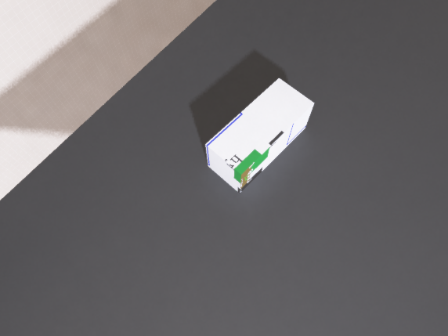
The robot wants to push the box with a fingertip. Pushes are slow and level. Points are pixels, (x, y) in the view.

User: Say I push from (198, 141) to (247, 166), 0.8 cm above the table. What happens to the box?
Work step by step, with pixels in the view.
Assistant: In the view, it goes mostly right.
The center of mass is at (259, 135). Projected to the push's height, it's at (258, 142).
The push's line passes below the center of mass.
Pushing right, below the center of mass, turns it counterclockwise.
Answer: It slides, and turns counterclockwise by about 25° (seen from above).
